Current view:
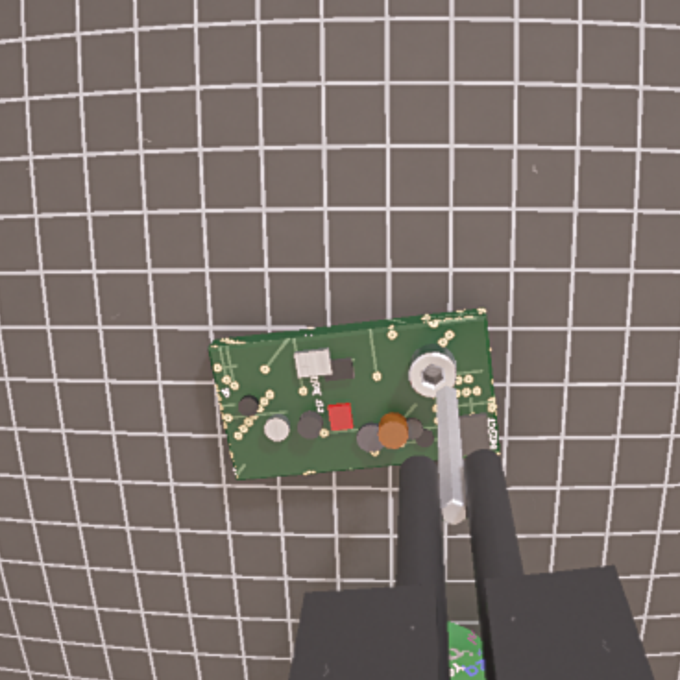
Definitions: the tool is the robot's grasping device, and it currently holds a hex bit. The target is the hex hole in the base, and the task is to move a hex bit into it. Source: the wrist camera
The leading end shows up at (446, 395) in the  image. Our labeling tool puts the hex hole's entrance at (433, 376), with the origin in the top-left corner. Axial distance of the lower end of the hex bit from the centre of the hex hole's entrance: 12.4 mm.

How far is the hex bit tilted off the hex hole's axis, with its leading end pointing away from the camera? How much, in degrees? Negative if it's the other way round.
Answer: 0

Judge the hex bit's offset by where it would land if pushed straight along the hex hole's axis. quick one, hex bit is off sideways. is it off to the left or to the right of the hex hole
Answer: to the right

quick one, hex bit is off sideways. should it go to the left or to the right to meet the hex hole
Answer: to the left
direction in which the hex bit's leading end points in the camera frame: [0.03, -0.30, 0.95]

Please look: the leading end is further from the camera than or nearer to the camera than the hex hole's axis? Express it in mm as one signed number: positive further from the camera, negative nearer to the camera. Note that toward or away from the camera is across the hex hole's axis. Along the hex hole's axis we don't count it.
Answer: 0

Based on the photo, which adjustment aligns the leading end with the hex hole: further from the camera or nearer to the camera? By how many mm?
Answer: 0 mm
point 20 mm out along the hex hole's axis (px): (434, 411)
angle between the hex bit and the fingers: 1 degree

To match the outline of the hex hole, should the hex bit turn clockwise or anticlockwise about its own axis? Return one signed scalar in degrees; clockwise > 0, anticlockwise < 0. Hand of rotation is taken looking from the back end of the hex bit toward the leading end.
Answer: -1
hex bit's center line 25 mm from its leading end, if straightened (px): (450, 445)
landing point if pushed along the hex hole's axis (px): (444, 374)
